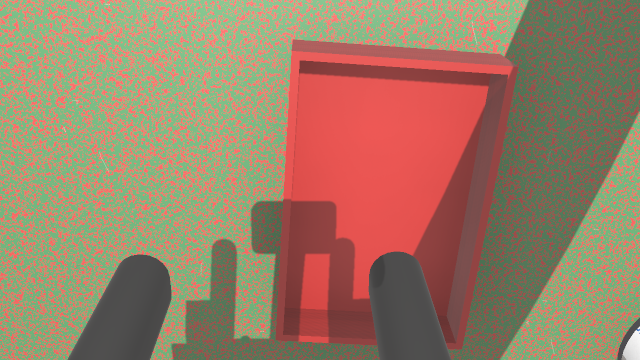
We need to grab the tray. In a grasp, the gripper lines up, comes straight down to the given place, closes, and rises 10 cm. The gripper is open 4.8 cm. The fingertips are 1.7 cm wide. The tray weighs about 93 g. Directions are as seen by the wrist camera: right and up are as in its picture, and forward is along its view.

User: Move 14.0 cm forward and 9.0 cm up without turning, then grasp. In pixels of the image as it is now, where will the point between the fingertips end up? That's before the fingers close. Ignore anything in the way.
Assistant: [293, 42]

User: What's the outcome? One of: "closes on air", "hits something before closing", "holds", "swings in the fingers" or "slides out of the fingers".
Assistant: hits something before closing

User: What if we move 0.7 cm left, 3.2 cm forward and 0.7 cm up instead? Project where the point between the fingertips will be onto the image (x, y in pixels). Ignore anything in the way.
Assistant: [255, 239]
